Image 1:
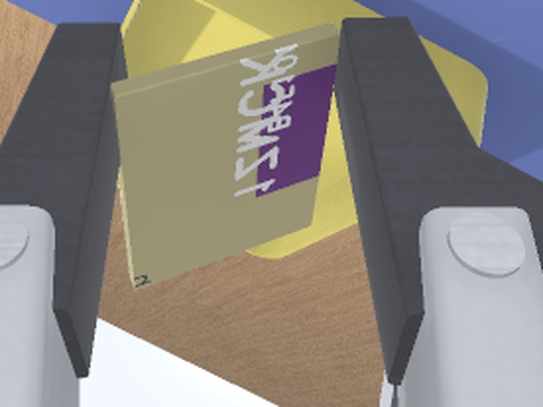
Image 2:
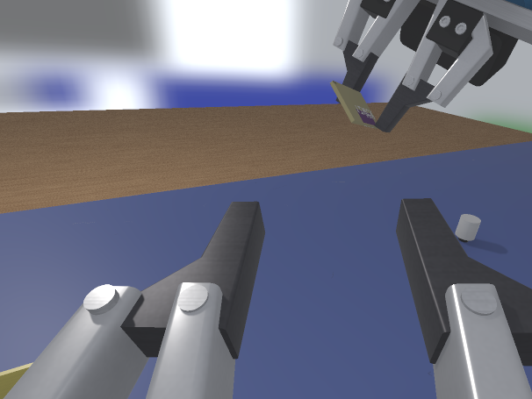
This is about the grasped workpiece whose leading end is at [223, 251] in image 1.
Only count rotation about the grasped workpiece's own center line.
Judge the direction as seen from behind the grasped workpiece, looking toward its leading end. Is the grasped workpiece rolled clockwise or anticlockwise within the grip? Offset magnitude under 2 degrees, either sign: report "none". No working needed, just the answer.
anticlockwise
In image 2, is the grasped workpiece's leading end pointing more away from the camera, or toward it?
toward
